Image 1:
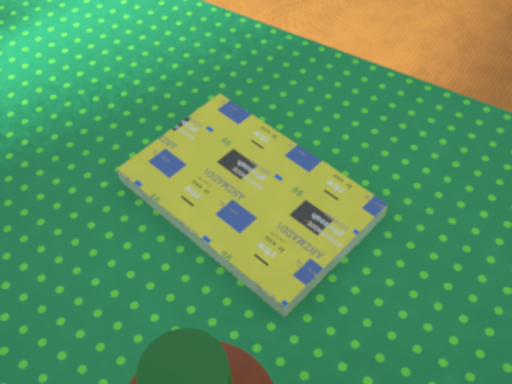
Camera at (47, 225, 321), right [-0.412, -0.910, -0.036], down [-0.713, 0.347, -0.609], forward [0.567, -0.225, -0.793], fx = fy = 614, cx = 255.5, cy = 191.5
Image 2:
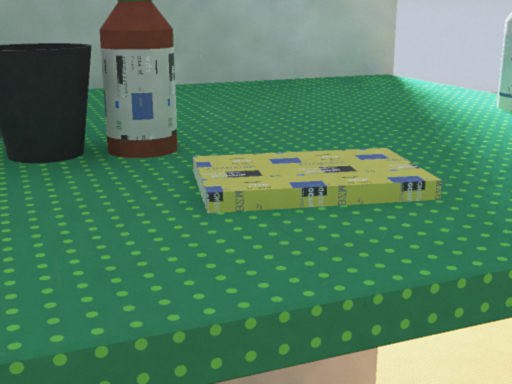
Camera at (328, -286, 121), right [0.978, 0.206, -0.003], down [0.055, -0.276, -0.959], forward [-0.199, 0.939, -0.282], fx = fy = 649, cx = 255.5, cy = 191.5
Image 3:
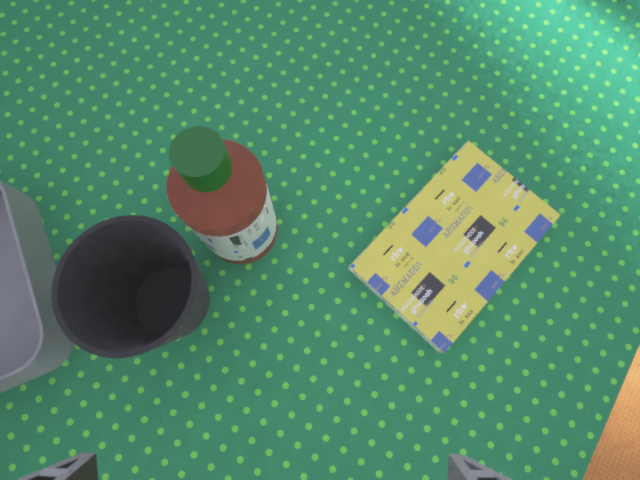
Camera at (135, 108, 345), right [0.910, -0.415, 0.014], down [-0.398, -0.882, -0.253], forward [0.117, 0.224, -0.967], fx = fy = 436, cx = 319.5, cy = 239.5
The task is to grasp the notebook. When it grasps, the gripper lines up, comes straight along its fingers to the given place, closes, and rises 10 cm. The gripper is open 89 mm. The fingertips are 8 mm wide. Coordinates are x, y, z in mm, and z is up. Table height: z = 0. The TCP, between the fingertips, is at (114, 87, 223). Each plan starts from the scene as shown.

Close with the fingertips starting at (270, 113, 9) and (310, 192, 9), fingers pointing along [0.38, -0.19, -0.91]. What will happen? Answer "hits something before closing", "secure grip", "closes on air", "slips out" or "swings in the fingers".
hits something before closing

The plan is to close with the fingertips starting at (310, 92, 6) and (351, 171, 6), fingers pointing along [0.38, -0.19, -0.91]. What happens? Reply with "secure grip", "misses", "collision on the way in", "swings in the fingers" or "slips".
slips

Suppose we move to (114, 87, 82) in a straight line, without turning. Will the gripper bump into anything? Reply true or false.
false
